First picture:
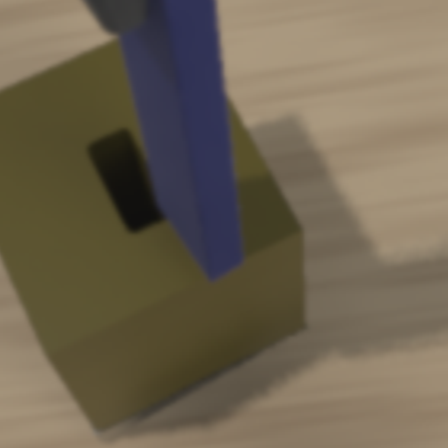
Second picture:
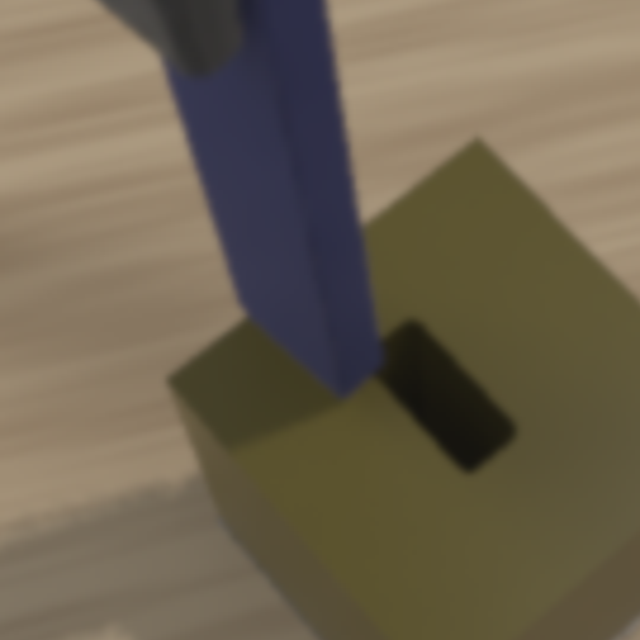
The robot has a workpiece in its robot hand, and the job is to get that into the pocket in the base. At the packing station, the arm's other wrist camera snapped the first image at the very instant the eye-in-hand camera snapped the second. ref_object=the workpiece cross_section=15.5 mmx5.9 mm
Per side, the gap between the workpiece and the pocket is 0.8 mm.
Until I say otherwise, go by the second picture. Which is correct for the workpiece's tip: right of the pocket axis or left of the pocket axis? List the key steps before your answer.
Tip at [310, 332], pocket at [439, 394]
Gap along the axis ≈ 1.5 mm
Pushed straight in, it lands at [311, 338]
Its miss has a component of 120.5 px left
Scale that way ≈ 9.86 px/mm
Offset = 120.5 / 9.86 = 12.2 mm
Answer: Left
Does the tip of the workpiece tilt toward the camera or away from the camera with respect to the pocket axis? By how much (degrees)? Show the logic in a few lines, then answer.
Tip at [310, 332]
50 mm back along its center line: [256, 108]
If it were straight, that would be at [263, 98]
The difference has a component of 8.6 px toward the camera
At about 11.17 px/mm, that's 8.6 / 11.17 = 0.8 mm
Its tail end leans asin(0.8 / 50) = 1° that way, so its tip points away from the camera
Answer: Away, 1°
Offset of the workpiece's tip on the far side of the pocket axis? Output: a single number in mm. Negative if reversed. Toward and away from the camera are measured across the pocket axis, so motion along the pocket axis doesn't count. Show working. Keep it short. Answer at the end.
The second picture: tip at [310, 332], pocket at [439, 394]
The first picture: tip at [200, 232], pocket at [128, 180]
Let g be the gap along the axis, d the offset away from the second picture's camera, and s the offset to the right in the second picture
s ≈ -12.2 mm
In the second picture it looks 6.9 mm out along the axis: 0.34 g + 0.94 d + 0.08 s = 6.9
In the first picture it looks -10.6 mm out along the axis: 0.41 g - 0.83 d + 0.39 s = -10.6
Solving: g = 1.6 mm, d = 7.8 mm
Answer: 7.8
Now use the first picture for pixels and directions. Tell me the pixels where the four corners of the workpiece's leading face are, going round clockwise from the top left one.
[156, 202], [190, 182], [245, 262], [210, 283]
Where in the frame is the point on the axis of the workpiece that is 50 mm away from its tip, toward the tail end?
[173, 73]
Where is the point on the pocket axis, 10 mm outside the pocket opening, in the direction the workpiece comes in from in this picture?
[120, 153]
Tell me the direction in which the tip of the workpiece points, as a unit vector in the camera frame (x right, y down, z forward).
[-0.02, 0.42, 0.91]
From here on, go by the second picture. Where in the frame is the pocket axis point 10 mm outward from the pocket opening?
[438, 359]
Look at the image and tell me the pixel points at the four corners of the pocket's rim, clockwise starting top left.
[356, 358], [413, 313], [524, 432], [467, 479]
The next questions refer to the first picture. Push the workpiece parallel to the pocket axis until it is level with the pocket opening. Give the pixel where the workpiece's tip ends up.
[201, 235]
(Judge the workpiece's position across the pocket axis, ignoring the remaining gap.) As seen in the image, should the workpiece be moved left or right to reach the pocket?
Left
